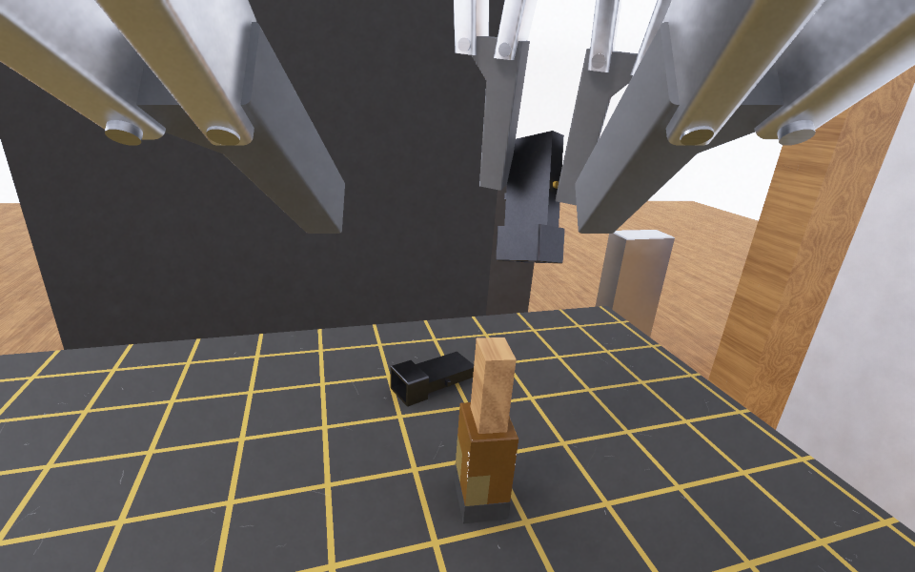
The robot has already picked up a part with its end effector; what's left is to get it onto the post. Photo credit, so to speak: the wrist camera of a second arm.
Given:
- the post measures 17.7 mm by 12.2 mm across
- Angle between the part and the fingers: 29°
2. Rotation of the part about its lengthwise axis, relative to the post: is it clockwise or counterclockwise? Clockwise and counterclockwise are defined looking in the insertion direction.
Counterclockwise
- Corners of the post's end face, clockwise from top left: (476, 338), (504, 337), (516, 359), (485, 360)
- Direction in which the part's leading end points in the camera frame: [-0.05, 1.00, 0.03]
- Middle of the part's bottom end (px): (528, 262)
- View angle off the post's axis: 60°
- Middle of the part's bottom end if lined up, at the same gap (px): (503, 274)
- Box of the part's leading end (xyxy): [494, 260, 564, 263]
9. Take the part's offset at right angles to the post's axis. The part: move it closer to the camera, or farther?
Closer
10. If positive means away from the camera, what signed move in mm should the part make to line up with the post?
-18 mm
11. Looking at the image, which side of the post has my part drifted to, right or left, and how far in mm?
Right, 9 mm
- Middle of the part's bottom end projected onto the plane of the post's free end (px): (520, 330)
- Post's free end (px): (495, 348)
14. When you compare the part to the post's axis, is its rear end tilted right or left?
Left
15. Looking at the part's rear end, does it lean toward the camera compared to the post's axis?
No
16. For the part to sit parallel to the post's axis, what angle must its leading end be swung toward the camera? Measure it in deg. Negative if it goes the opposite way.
-20
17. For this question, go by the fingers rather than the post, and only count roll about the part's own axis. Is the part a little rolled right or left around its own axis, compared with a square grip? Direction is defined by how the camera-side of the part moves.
Left
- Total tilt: 21°
